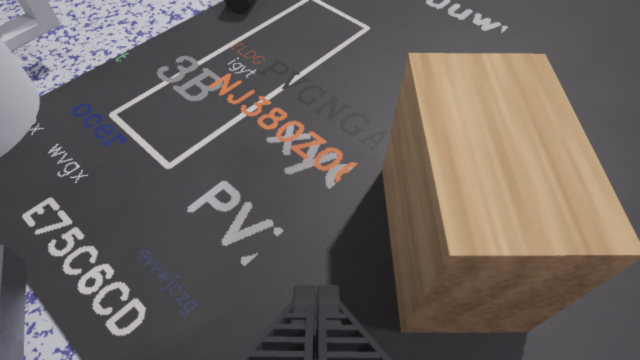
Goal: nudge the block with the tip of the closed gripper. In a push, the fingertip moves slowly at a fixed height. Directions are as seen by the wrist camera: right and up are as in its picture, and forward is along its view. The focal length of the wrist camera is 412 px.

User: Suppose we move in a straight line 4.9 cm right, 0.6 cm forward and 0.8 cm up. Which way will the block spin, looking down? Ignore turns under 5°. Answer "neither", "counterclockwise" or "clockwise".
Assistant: counterclockwise

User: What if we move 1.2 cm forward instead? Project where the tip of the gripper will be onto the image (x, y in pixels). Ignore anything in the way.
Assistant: [316, 287]

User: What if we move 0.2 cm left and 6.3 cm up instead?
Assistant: [309, 108]
